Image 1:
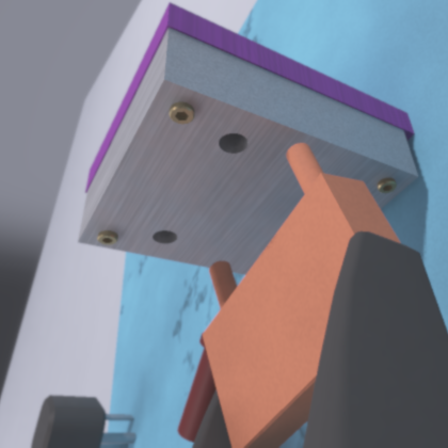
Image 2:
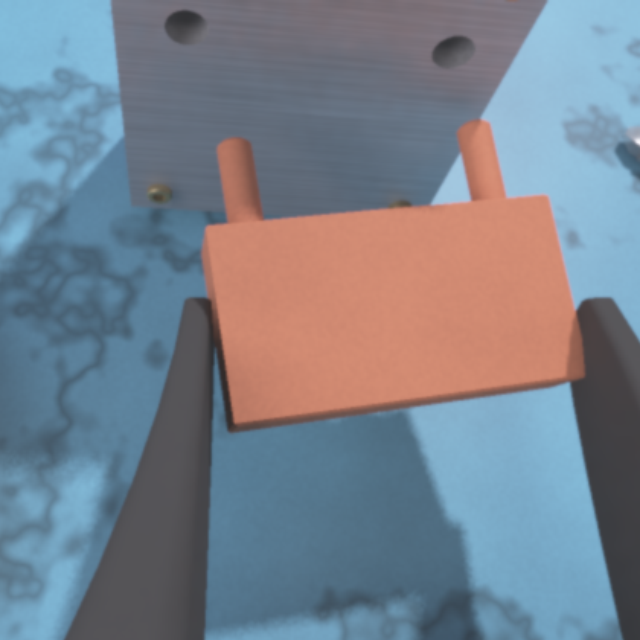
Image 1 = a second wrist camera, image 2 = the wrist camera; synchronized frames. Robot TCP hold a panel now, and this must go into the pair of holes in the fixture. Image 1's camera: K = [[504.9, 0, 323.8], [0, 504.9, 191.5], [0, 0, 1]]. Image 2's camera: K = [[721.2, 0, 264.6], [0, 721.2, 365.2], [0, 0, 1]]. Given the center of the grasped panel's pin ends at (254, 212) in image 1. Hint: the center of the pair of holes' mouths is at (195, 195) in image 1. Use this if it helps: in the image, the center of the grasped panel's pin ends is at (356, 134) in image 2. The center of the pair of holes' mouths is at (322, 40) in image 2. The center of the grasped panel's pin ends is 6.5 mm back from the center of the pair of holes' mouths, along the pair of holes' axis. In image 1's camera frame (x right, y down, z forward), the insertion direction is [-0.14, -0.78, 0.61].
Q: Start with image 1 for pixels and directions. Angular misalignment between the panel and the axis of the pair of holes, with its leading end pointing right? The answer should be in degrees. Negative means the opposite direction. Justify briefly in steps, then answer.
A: Leading end at (254, 212)
30 mm back along its center line: (302, 331)
If it were straight, that would be at (263, 344)
The difference has a component of 38.6 px right
At about 5.4 px/mm, that's 38.6 / 5.4 = 7.1 mm
Its tail end leans asin(7.1 / 30) = 14° that way, so its leading end points left
=> -14

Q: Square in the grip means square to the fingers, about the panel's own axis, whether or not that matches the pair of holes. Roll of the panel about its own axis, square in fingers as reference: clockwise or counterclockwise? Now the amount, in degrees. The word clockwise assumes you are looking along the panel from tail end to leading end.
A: 8° clockwise

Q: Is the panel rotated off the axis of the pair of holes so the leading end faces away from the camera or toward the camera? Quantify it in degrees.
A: 4° away
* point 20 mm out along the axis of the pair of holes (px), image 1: (194, 272)
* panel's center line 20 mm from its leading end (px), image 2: (380, 261)
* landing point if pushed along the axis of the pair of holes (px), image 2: (354, 99)
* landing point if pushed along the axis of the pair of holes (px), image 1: (253, 189)

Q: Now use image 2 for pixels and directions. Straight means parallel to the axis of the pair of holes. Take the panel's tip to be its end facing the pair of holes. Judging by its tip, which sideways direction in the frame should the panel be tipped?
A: Right

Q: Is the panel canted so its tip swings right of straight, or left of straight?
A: Left

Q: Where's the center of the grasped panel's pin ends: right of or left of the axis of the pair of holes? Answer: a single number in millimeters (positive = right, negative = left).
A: 4.2

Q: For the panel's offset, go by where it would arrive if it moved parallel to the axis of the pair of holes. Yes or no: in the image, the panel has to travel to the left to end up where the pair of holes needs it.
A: Yes
